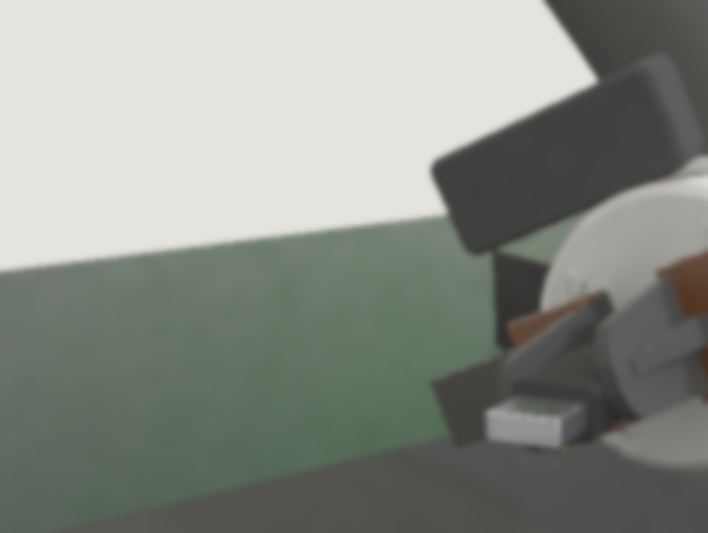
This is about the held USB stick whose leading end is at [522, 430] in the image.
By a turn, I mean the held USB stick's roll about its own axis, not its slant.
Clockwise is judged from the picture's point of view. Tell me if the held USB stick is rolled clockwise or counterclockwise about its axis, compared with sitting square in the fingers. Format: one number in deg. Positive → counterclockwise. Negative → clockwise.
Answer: -23.1
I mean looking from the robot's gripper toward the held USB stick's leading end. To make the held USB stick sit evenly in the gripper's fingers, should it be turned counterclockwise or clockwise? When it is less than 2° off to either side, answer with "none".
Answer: Clockwise
